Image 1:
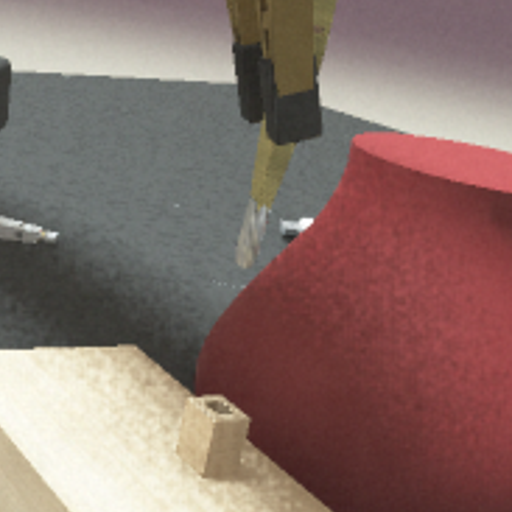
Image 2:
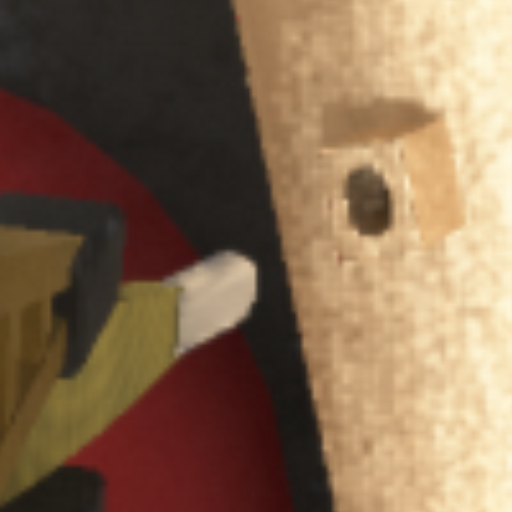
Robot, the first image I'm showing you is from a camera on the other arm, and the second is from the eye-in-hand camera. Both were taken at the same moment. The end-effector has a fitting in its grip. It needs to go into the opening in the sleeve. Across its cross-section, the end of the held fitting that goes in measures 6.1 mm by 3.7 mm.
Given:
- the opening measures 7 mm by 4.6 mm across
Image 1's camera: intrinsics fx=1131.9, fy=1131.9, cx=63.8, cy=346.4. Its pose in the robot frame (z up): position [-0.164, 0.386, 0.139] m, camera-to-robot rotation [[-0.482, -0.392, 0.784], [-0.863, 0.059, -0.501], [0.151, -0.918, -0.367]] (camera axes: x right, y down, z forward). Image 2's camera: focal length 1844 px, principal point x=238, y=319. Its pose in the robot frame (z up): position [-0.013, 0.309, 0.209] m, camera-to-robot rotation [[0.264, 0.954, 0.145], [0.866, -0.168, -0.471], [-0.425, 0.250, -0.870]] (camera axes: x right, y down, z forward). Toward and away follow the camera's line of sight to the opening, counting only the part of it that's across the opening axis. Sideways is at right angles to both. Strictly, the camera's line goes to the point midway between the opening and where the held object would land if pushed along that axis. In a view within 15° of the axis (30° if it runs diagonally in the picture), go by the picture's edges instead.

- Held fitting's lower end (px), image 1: x=243, y=265
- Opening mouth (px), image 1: x=218, y=407
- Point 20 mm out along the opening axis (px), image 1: x=237, y=320
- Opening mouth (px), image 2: x=368, y=202
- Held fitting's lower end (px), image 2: x=243, y=281
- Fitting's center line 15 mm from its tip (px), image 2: x=150, y=328
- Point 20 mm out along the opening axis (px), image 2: x=286, y=245
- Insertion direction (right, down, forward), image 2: [0.43, -0.25, 0.87]
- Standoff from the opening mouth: 32.1 mm
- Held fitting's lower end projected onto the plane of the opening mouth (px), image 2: x=381, y=205
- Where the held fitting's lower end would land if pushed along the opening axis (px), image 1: x=212, y=406
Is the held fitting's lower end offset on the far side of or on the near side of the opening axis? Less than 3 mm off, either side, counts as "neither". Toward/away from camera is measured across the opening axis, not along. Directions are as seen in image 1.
neither
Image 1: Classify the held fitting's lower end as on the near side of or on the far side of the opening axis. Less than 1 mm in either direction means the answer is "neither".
neither
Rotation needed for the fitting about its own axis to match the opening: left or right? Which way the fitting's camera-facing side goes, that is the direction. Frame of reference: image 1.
Right
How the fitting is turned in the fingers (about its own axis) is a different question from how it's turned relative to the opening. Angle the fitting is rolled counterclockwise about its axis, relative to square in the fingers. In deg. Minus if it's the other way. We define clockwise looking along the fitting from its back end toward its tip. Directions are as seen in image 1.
0
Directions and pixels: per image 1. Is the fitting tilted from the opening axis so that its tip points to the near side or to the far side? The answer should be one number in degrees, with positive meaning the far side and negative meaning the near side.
-2
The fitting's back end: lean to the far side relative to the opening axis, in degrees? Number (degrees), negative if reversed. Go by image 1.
2
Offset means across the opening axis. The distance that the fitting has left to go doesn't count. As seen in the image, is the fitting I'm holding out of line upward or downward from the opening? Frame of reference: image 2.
downward
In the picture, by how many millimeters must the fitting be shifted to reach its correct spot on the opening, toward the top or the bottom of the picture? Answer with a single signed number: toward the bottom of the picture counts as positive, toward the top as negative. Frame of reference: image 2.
-0.9 mm
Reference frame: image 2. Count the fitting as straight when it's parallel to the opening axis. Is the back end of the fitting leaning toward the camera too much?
No
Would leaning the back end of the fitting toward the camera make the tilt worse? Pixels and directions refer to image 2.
No
